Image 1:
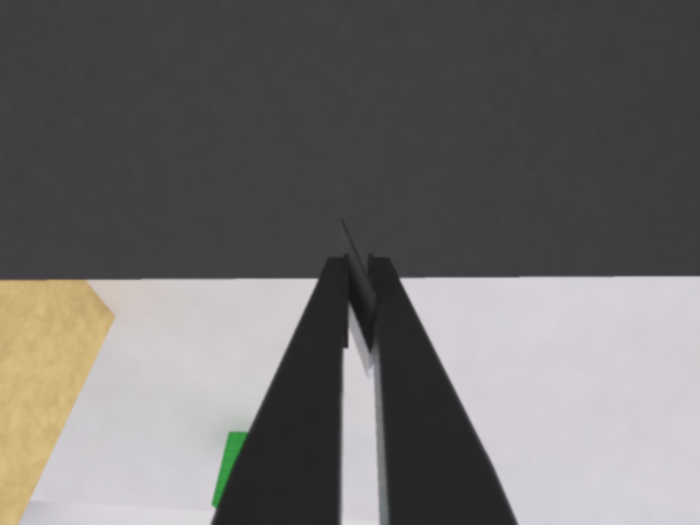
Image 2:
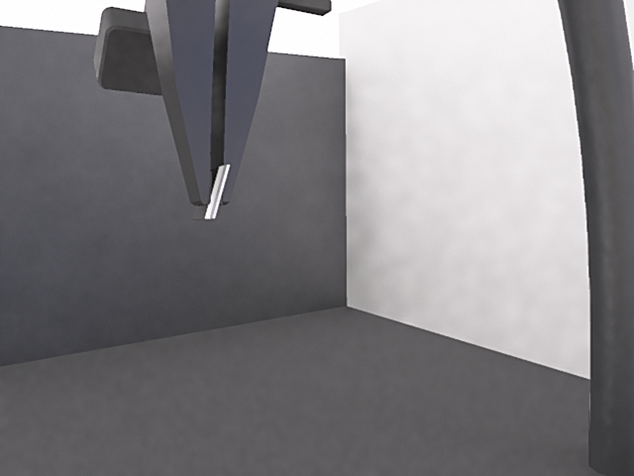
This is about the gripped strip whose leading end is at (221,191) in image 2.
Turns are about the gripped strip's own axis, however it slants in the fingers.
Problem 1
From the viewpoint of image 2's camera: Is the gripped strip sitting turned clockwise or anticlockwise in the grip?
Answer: clockwise
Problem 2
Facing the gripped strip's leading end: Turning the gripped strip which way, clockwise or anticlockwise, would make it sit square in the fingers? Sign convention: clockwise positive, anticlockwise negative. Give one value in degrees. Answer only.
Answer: -16
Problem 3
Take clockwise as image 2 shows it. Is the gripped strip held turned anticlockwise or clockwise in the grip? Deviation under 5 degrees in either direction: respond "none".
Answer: clockwise
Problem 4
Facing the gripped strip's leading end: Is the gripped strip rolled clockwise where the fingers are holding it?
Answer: yes
